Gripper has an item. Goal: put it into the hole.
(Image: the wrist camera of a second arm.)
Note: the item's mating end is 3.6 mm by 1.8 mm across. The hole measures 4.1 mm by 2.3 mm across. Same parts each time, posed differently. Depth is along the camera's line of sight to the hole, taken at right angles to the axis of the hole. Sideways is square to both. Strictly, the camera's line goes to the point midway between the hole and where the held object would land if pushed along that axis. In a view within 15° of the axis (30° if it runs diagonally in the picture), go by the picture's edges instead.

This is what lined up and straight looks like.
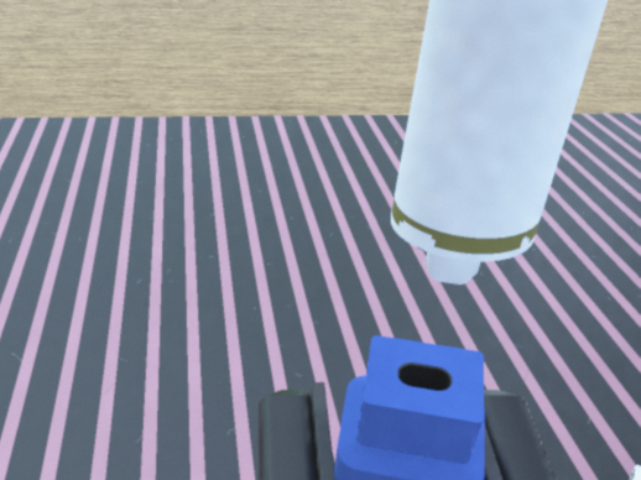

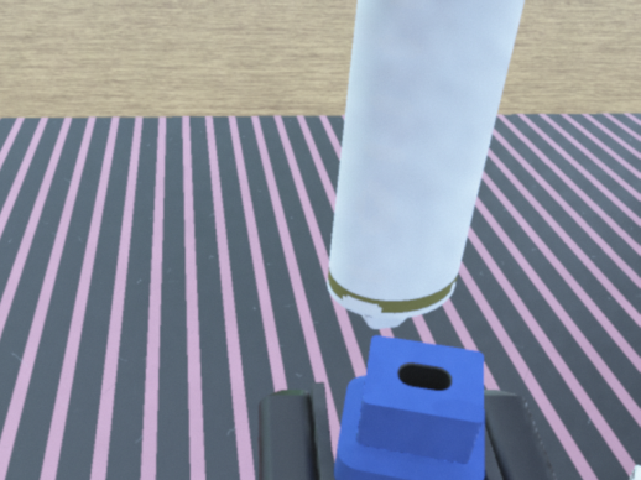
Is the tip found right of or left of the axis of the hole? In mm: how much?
Left, 3.9 mm

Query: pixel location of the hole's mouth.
[424, 376]

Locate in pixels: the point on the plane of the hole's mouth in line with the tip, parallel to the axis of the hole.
[376, 367]

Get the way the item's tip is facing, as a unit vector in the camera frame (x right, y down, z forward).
[0.03, 0.67, 0.74]

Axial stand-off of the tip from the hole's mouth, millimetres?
5.3 mm

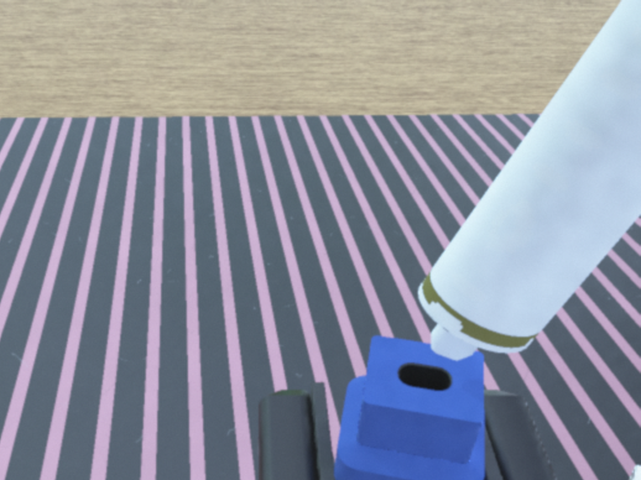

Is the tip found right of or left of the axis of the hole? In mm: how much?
Right, 1.1 mm

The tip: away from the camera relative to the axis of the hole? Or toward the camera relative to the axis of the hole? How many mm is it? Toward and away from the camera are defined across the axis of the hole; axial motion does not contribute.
Away, 1.1 mm

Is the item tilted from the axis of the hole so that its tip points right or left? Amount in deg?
Left, 17.5°

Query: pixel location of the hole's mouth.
[424, 376]

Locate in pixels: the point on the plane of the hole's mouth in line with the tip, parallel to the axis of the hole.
[440, 370]

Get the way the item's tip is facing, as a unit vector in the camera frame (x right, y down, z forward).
[-0.30, 0.67, 0.68]

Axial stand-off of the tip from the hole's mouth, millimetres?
2.3 mm

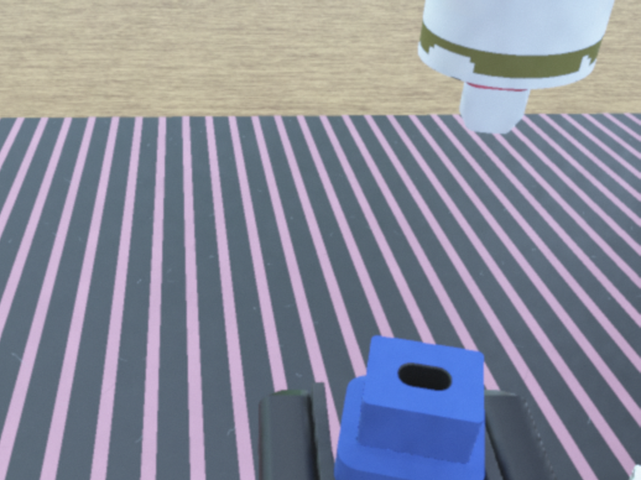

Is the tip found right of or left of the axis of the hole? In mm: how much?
Right, 0.1 mm

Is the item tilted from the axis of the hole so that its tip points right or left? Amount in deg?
Right, 0.6°

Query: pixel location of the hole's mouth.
[424, 376]

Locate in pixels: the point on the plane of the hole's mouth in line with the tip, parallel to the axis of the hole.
[426, 376]

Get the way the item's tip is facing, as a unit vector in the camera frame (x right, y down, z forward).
[0.04, 0.70, 0.72]

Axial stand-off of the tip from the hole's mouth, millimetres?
22.7 mm

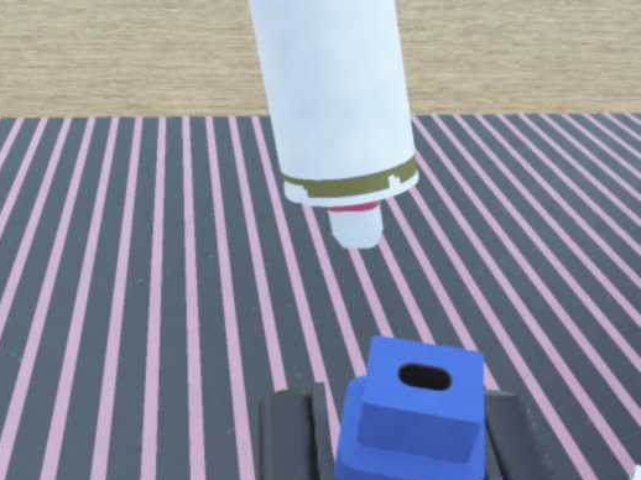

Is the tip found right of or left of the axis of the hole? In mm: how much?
Left, 6.5 mm

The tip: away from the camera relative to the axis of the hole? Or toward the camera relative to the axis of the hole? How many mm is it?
Away, 0.2 mm

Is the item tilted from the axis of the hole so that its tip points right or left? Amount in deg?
Right, 15.5°

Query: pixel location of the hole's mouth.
[424, 376]

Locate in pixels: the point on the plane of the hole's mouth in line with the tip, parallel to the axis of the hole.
[345, 359]

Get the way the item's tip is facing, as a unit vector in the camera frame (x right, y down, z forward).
[0.22, 0.86, 0.46]

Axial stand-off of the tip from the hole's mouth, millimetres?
12.3 mm
